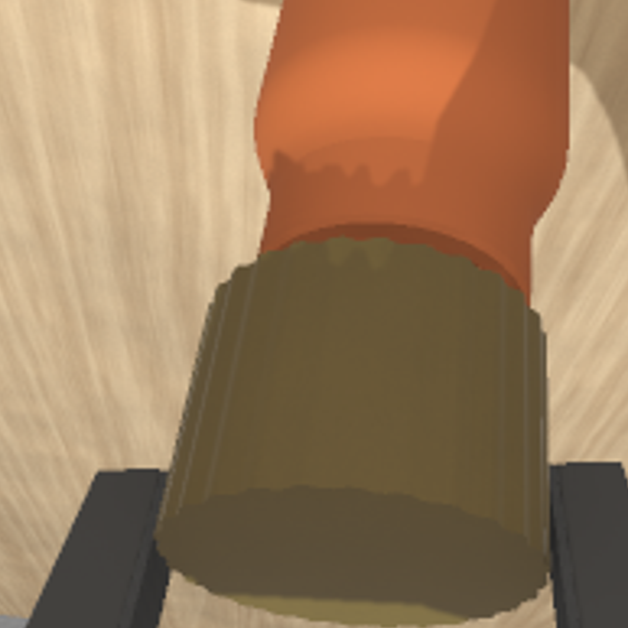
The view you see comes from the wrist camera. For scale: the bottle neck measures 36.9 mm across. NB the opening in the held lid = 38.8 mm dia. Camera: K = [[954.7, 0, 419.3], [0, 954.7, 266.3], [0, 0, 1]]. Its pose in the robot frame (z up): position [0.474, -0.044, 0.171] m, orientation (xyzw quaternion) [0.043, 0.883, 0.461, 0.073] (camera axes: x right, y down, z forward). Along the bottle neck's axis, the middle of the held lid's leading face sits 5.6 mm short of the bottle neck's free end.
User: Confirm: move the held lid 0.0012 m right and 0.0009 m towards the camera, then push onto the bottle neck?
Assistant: No. Swing the held lid's rear end 2° away from the camera, pivoting on its leading end. Then make that move, and slide it straight on.
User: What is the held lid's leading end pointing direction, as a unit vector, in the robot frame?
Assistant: [0.03, 0.04, -1.00]
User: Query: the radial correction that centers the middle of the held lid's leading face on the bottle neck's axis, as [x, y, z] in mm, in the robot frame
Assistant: [-1.4, -0.5, 0.0]
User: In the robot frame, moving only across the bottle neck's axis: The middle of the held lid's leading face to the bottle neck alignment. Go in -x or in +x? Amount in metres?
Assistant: -x, 0.0014 m
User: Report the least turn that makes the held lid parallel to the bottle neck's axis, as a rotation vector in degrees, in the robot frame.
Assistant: [-2, 2, 0]
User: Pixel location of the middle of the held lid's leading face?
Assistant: (376, 342)
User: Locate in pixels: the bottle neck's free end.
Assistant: (391, 303)
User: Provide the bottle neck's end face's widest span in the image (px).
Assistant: 268 px
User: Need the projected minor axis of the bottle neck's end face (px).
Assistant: 142 px
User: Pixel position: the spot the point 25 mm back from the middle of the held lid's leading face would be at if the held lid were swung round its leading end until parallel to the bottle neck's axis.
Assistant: (351, 530)
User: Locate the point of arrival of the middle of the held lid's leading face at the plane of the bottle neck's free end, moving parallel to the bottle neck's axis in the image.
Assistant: (381, 305)
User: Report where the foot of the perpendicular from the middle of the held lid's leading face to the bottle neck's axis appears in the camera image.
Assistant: (386, 340)
